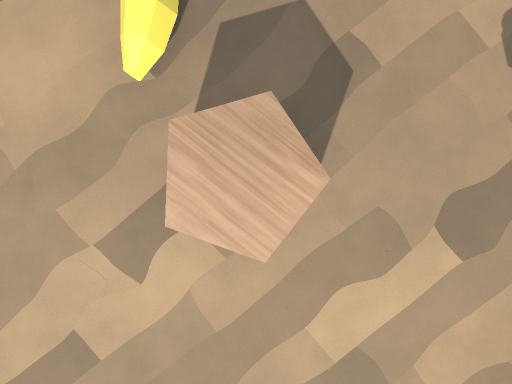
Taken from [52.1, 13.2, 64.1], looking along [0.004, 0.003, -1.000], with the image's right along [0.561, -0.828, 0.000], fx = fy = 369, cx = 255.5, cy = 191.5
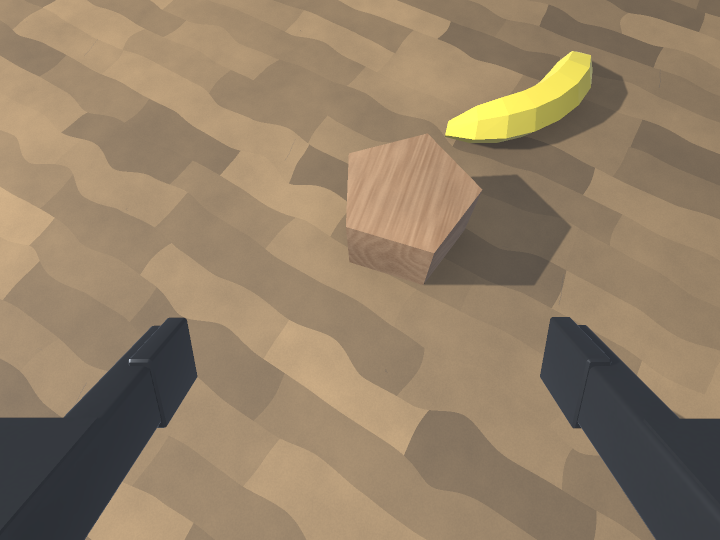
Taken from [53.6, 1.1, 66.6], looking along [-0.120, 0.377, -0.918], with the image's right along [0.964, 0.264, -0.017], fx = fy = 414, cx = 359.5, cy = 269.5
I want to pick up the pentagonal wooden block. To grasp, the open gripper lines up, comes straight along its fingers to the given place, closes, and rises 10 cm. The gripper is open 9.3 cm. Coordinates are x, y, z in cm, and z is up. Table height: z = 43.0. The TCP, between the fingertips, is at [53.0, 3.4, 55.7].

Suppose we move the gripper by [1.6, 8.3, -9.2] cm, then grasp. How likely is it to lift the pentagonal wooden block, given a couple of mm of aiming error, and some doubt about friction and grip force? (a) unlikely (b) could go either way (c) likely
b

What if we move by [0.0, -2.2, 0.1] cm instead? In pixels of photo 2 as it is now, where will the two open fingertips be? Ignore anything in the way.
[153, 433] and [537, 434]

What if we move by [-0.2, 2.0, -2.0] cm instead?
[235, 301] and [519, 300]

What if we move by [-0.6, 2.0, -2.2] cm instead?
[228, 300] and [506, 299]

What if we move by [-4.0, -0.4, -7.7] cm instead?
[174, 371] and [383, 371]
